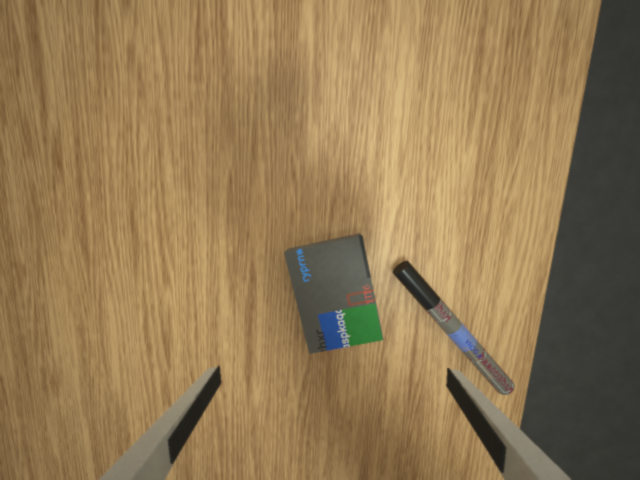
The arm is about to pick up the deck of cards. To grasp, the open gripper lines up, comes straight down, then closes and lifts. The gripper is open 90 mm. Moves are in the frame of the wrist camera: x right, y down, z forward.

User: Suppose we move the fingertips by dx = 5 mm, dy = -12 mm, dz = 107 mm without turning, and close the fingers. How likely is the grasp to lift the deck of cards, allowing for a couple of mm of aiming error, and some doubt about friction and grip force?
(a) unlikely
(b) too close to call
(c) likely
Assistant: c
